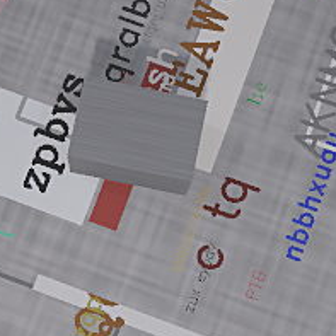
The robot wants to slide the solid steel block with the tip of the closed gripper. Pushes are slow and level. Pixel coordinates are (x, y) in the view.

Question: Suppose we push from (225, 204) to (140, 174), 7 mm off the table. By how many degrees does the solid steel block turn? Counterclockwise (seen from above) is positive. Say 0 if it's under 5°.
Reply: -27
